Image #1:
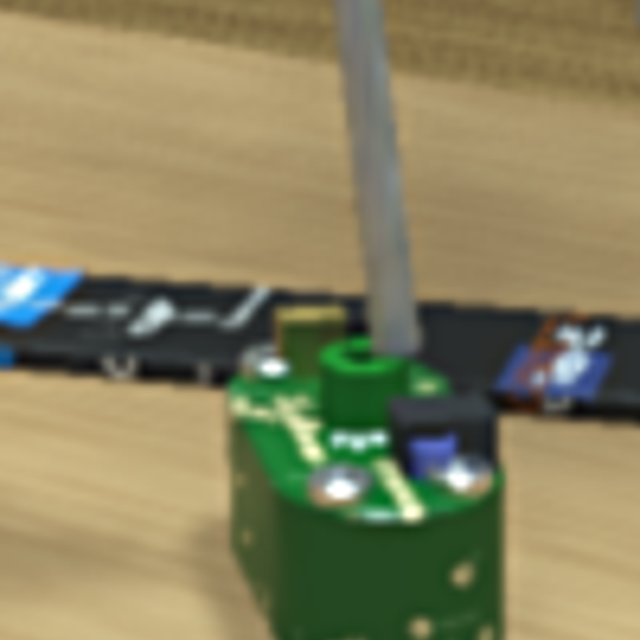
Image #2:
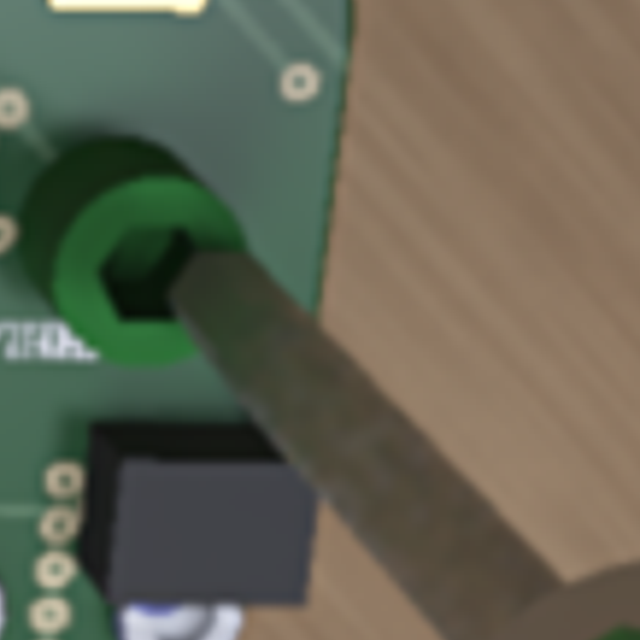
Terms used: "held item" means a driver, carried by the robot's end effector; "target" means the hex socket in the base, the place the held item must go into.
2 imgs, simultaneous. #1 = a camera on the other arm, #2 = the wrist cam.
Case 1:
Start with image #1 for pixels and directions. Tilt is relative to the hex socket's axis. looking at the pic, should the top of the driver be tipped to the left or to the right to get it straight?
right
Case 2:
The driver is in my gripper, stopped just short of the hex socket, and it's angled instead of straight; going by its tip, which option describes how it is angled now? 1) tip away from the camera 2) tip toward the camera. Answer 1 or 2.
2
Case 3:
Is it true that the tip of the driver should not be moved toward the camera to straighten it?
Yes
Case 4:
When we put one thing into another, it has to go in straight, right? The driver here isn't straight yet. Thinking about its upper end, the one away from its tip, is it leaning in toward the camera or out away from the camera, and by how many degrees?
Out away from the camera, 3 degrees.
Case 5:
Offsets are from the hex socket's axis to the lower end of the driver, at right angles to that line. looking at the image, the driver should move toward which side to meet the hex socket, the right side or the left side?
the left side
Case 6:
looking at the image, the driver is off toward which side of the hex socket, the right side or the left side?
the right side
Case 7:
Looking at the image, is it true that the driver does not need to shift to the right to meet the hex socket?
Yes
